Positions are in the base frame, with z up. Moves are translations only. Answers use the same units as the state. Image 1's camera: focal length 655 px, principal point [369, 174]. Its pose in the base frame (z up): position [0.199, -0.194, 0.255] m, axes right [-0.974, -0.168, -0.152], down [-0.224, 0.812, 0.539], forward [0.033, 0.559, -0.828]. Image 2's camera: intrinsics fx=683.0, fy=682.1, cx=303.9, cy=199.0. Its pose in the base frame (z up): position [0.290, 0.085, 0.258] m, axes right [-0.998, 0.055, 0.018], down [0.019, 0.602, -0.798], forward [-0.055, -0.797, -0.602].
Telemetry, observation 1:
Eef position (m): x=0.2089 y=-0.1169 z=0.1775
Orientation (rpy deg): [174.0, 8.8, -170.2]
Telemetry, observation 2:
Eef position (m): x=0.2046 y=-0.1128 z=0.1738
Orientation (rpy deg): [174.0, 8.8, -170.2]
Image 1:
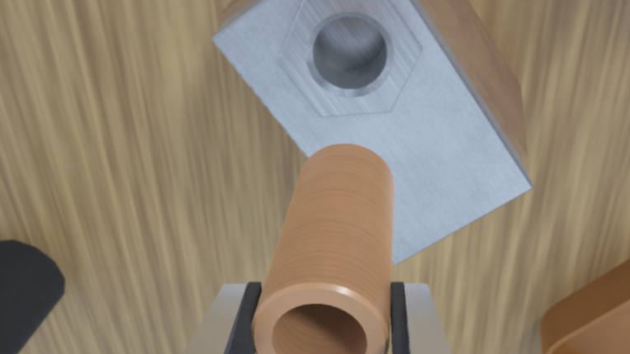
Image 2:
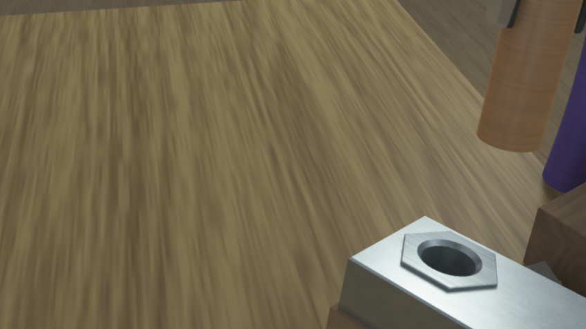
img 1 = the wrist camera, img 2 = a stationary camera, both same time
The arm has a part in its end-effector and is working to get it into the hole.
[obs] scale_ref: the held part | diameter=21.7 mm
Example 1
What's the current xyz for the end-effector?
x=0.2046 y=-0.1128 z=0.1738

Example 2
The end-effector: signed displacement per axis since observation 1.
x=-0.0043 y=0.0041 z=-0.0037

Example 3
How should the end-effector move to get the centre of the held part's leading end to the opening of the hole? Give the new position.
x=0.2151 y=-0.1178 z=0.1156

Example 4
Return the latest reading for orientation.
[174.0, 8.8, -170.2]
